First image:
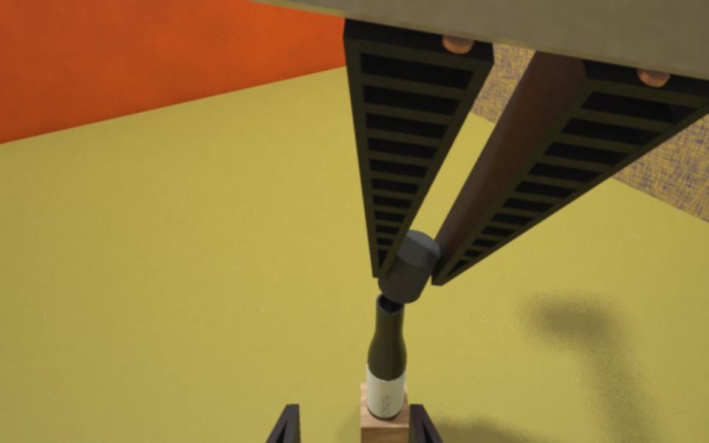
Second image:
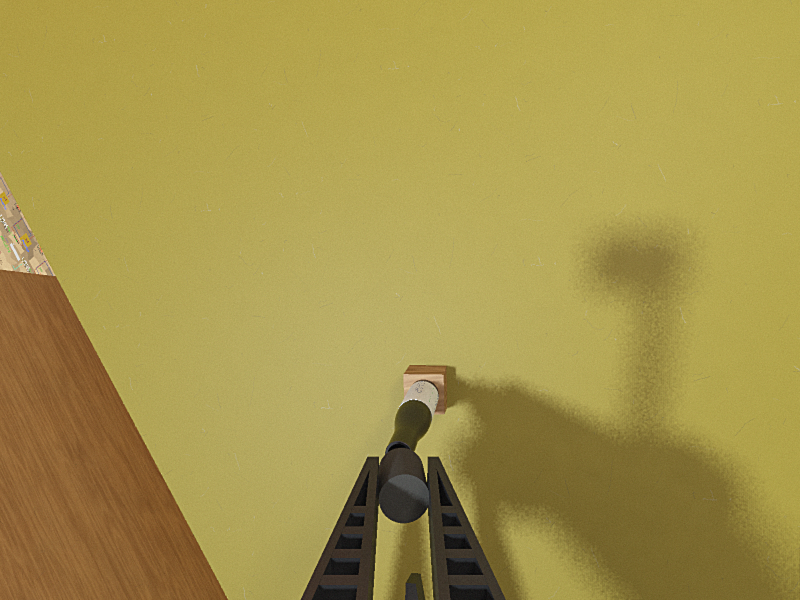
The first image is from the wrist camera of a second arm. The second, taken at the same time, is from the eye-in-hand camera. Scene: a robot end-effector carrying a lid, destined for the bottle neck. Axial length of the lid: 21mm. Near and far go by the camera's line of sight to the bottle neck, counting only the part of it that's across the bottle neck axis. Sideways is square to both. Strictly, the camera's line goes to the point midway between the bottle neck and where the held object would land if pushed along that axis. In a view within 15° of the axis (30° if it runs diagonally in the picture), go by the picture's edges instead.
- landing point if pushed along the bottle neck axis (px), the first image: (398, 303)

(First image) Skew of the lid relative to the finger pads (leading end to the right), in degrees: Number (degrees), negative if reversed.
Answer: -3
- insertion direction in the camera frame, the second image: [0.17, -0.08, 0.98]

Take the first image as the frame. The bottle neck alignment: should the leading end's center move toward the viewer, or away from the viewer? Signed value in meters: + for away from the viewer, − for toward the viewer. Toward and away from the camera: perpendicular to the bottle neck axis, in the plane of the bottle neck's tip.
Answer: 0.0004

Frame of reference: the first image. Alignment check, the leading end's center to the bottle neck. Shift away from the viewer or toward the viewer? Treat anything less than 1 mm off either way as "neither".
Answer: neither
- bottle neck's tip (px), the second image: (398, 454)
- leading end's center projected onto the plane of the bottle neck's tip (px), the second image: (405, 456)
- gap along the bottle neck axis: 0.0107 m

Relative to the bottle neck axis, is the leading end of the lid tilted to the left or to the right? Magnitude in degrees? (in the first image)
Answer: left, 13°

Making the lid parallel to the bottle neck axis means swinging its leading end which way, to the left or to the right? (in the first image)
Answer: right
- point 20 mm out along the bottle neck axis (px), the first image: (392, 267)
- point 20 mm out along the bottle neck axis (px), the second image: (388, 478)
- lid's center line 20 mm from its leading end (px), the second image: (404, 497)
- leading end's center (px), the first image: (399, 285)
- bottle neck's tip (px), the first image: (390, 301)
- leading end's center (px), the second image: (400, 469)
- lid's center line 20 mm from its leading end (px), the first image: (415, 249)
